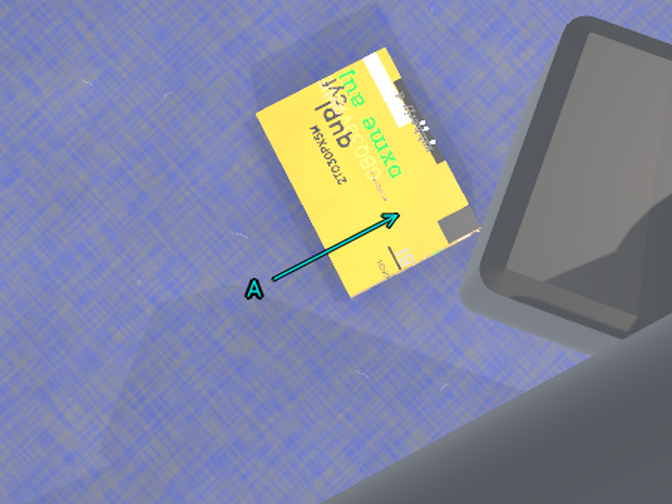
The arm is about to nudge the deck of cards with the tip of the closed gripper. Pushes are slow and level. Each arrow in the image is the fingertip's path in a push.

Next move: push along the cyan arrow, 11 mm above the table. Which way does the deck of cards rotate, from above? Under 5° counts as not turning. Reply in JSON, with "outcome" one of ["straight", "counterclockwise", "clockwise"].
{"outcome": "counterclockwise"}
